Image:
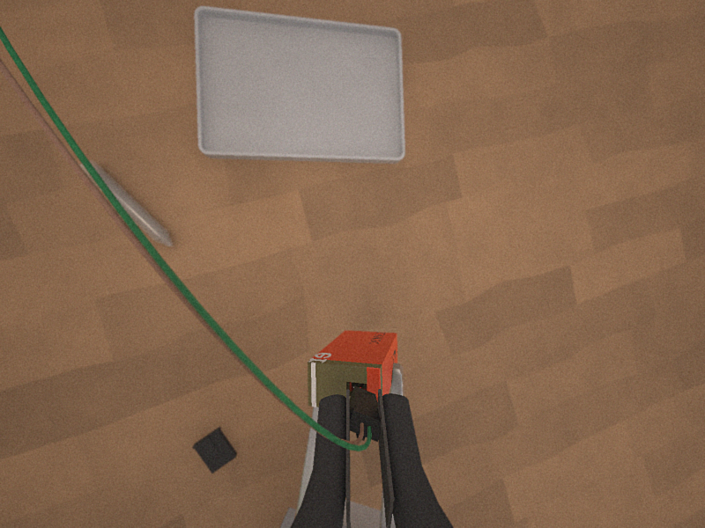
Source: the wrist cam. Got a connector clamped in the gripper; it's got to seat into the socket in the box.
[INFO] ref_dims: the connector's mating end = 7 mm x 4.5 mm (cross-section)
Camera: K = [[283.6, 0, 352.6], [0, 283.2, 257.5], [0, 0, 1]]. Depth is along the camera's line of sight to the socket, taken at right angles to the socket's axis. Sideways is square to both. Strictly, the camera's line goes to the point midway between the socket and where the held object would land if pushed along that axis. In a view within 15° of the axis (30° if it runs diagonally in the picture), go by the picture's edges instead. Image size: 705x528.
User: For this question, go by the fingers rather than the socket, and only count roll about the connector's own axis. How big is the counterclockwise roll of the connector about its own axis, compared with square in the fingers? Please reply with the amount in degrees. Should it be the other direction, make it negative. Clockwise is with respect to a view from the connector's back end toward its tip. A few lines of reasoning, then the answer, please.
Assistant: Across its tip, its midline runs from [352, 392] to [372, 400]
Square in the fingers, that would run from [351, 396] to [373, 396]
So it's rolled about 23° clockwise
Answer: -23

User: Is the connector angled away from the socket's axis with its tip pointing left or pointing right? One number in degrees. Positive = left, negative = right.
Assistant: 13

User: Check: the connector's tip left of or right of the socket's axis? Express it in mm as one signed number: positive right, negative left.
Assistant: 2.7

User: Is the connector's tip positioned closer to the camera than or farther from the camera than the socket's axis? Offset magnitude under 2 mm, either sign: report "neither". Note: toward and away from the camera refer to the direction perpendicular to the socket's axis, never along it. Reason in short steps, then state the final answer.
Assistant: Tip at [362, 396], socket at [356, 389]
Gap along the axis ≈ 8.7 mm
Pushed straight in, it lands at [368, 384]
Its miss has a component of 11.2 px closer to the camera
Scale that way ≈ 2.73 px/mm
Offset = 11.2 / 2.73 = 4.1 mm
Answer: Closer

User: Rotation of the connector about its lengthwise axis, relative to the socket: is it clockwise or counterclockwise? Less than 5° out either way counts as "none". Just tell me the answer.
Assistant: Clockwise

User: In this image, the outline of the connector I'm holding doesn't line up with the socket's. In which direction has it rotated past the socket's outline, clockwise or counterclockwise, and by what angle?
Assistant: Clockwise, 23°.

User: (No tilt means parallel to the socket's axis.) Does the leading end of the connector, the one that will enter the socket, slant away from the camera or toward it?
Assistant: away

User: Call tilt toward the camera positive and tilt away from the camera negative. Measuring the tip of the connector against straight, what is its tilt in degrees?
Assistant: -11°

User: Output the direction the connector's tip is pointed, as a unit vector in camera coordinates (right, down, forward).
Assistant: [-0.01, 0.05, 1.00]
